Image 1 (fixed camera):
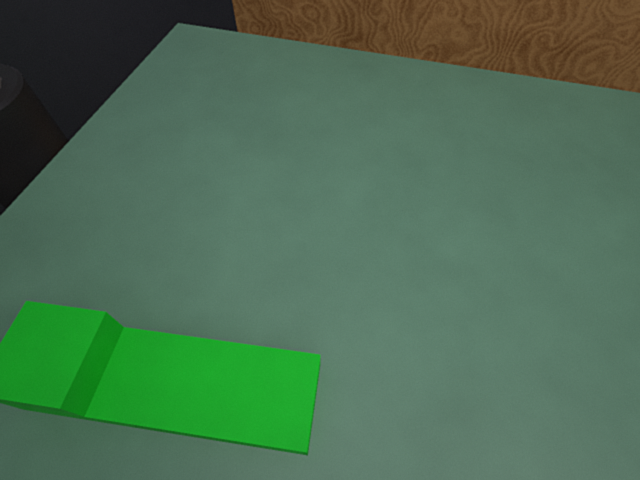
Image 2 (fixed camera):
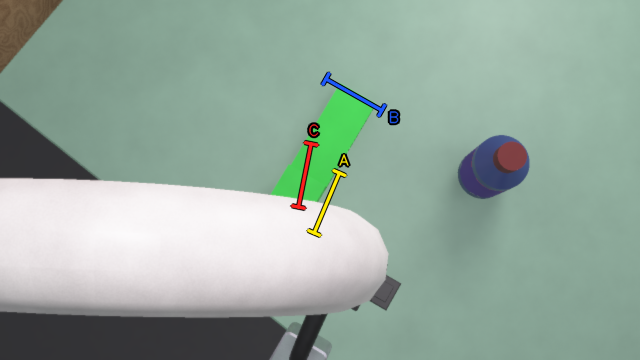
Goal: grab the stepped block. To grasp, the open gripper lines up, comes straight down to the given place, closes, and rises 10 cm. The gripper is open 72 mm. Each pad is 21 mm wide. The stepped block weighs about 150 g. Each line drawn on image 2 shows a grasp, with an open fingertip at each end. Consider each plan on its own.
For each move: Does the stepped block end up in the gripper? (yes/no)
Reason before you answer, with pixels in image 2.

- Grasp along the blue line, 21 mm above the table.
Open fingertips: (325, 78) and (381, 110)
Way in: clear.
Between the pads: nothing. They close 4 mm short of it.
Answer: no

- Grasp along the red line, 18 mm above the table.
Open fingertips: (298, 207) and (311, 143)
Way in: a finger hits the stepped block at (307, 207).
Answer: no
